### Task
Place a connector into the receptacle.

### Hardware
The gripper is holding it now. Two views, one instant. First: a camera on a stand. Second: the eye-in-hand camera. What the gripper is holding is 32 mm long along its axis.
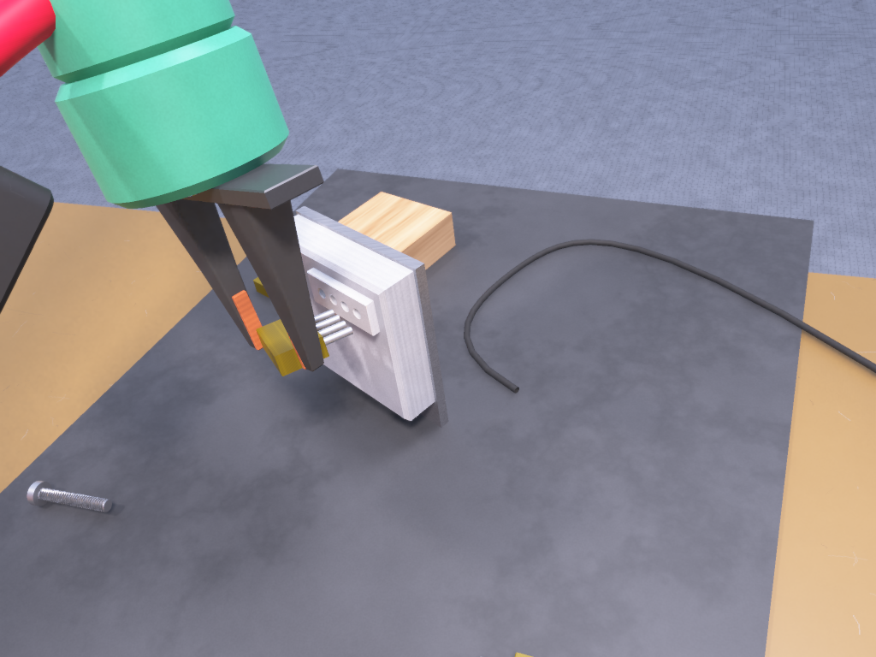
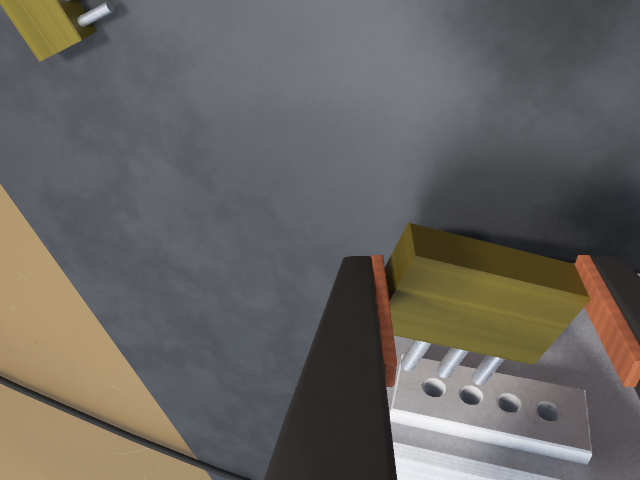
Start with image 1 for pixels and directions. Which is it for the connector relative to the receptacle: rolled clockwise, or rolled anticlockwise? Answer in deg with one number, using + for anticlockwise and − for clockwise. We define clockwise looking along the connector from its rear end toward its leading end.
15
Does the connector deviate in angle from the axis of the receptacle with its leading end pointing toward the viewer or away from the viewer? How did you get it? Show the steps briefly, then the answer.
If it were straight, the connector would be seen about 66° from end-on
It's seen about 80° from end-on
Its rear end leans 80 - 66 = 14° away from the viewer, so its leading end points toward the viewer
So: Toward
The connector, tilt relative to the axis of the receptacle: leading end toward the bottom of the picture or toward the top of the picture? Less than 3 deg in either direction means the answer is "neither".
Down
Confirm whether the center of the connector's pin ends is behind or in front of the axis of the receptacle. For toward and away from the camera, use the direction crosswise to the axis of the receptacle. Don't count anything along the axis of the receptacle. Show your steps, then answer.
Image 1: leading end at (342, 321), receptacle at (338, 303)
Image 2: leading end at (425, 368), receptacle at (489, 399)
Let g be the gap along the axis, d the offset away from image 1's camera, and s the offset downward in image 1
s ≈ 6.9 mm
In image 1 it looks 2.9 mm out along the axis: 0.91 g + 0.42 d = 2.9
In image 2 it looks -13.7 mm across the axis (right is positive): 0.64 d - 0.77 s = -13.7
Solving: g = 9.2 mm, d = -13.1 mm
So: In front
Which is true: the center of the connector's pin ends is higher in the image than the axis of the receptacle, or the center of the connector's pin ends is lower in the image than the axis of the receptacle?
Lower
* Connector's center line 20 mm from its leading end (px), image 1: (296, 340)
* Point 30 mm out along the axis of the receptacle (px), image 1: (282, 339)
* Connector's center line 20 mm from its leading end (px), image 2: (468, 305)
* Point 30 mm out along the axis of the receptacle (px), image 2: (518, 295)
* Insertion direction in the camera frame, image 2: [0.00, 0.80, 0.60]
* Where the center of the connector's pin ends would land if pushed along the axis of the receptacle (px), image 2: (420, 397)
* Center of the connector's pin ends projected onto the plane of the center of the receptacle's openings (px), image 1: (359, 309)
